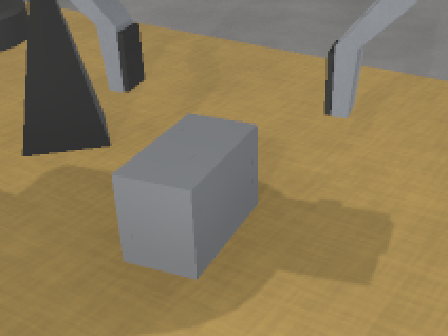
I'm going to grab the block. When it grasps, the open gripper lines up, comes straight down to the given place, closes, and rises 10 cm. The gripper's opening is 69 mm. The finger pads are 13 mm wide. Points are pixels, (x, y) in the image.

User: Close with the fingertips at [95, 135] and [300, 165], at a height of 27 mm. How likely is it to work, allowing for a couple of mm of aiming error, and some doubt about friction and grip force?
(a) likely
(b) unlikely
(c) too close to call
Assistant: c
